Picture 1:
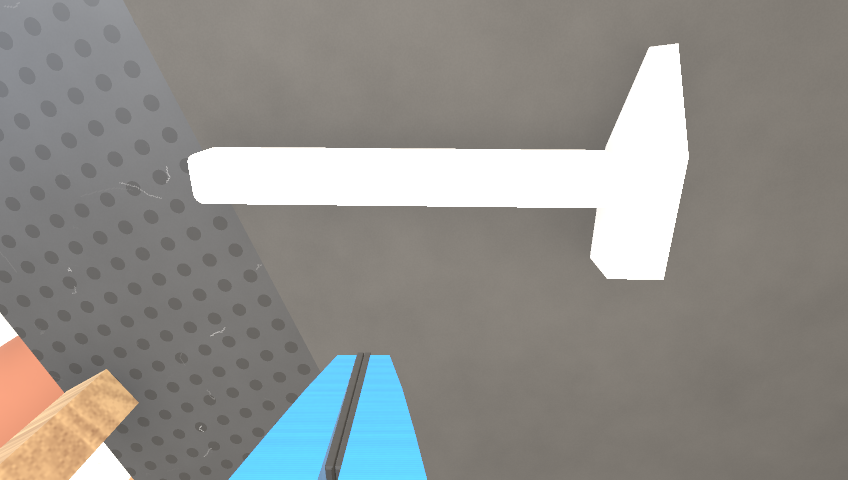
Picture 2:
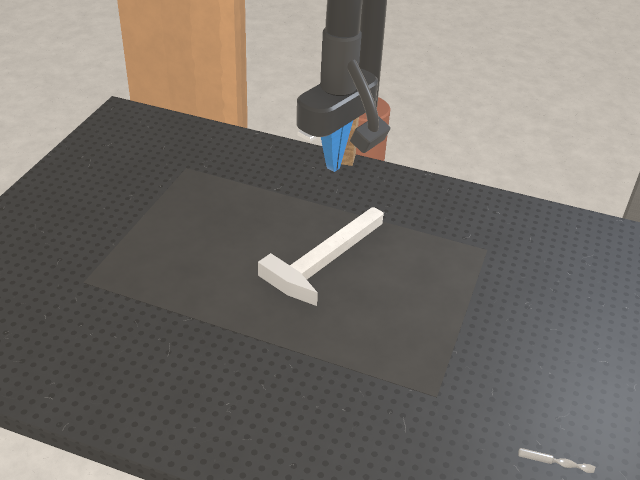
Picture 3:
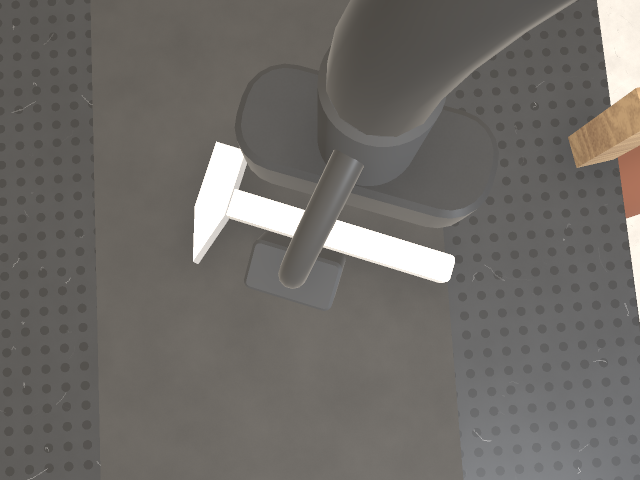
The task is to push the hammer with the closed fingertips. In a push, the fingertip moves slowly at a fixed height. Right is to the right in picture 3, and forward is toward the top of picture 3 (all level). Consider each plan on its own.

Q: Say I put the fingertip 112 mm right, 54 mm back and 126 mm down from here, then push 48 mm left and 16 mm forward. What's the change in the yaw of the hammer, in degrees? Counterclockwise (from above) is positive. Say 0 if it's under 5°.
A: 0

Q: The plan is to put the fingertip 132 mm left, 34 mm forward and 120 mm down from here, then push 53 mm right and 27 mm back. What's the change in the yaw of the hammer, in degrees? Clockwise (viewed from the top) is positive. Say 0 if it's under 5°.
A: 0

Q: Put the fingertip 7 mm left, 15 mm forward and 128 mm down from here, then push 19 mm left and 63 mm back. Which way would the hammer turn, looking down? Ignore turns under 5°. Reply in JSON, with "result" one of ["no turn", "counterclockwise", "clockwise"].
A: {"result": "clockwise"}

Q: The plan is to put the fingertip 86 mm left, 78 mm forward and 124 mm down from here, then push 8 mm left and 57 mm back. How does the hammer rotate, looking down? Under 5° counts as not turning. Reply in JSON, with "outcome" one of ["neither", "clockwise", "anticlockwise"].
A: {"outcome": "neither"}

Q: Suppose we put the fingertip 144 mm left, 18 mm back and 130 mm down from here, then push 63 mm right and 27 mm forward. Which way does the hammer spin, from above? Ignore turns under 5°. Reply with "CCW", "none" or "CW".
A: CCW

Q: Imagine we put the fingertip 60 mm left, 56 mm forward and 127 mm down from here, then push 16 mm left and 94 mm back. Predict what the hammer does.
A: It slides, and turns clockwise by about 55° (seen from above).

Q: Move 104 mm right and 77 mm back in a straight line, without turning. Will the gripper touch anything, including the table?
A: No

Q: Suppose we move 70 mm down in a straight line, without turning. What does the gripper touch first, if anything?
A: Nothing

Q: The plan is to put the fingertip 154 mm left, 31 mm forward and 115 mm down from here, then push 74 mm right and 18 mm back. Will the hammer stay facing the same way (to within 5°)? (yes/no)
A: yes

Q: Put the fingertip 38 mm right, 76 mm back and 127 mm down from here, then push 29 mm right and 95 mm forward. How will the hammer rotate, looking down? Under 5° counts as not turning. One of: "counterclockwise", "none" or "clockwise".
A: counterclockwise

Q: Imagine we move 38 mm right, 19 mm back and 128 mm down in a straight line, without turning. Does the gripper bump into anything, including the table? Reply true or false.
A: true

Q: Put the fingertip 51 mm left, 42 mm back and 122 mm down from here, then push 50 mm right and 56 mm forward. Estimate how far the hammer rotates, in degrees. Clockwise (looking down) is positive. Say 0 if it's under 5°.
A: -28

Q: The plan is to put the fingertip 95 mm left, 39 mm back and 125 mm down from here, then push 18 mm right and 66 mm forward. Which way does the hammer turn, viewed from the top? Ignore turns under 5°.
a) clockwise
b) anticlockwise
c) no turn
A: b

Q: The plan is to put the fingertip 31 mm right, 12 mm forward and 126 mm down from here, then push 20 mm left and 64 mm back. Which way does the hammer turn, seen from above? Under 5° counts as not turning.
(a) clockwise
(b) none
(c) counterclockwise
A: a

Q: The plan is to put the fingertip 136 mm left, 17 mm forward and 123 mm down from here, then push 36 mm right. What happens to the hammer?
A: It slides along with almost no turn.

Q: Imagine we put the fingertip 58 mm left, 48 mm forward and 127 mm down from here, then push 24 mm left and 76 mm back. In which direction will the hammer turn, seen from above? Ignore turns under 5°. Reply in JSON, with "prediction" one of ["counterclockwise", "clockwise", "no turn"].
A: {"prediction": "clockwise"}
